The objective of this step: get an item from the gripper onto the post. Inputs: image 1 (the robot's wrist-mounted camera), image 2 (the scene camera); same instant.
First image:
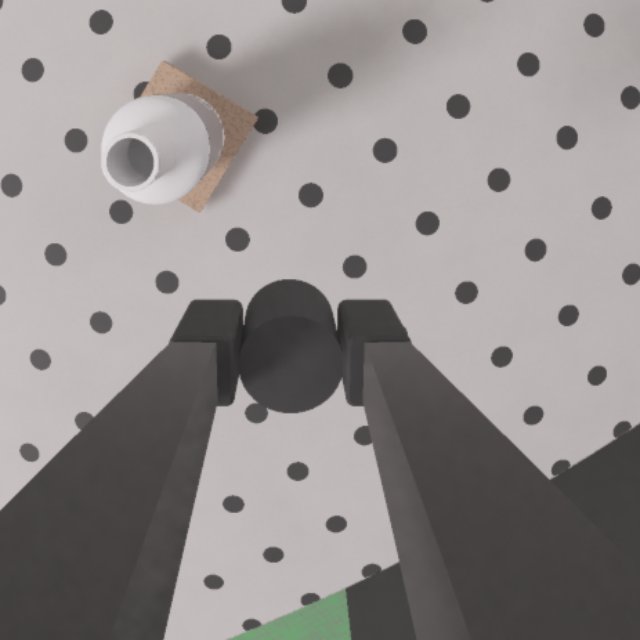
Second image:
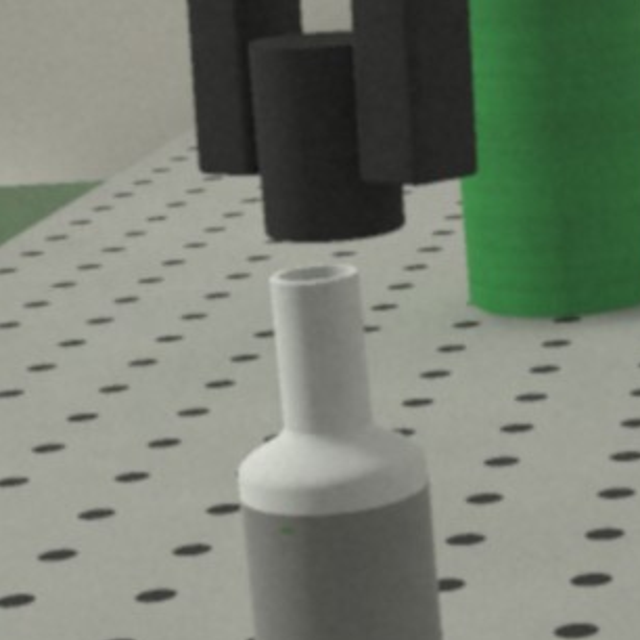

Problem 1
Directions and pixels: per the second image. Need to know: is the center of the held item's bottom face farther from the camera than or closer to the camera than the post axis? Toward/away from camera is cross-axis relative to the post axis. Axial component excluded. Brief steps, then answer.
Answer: The second image: leading end at [335, 230], post at [314, 273]
The first image: leading end at [289, 321], post at [130, 162]
Let g be the gap along the axis, d the offset away from the second image's camera, and s the offset to the right in the second image
s ≈ 2.9 mm
In the second image it looks 4.5 mm out along the axis: 0.98 g + 0.19 d = 4.5
In the first image it looks 36.4 mm across the axis (down is positive): -0.95 d - 0.32 s = 36.4
Solving: g = 12.2 mm, d = -39.3 mm
Answer: closer
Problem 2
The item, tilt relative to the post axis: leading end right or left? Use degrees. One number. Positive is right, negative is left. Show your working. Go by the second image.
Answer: Leading end at [335, 230]
20 mm back along its center line: [321, 47]
If it were straight, that would be at [318, 47]
The difference has a component of 2.4 px right
At about 9.32 px/mm, that's 2.4 / 9.32 = 0.3 mm
Its tail end leans asin(0.3 / 20) = 1° that way, so its leading end points left
Answer: -1
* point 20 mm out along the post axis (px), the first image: [103, 175]
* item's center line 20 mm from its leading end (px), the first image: [290, 363]
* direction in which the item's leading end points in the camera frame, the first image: [-0.01, -0.18, 0.98]
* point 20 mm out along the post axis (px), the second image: [299, 114]
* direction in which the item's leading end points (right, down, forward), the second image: [0.06, 0.97, 0.22]
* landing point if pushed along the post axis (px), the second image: [345, 339]
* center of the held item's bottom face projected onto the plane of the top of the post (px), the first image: [289, 300]
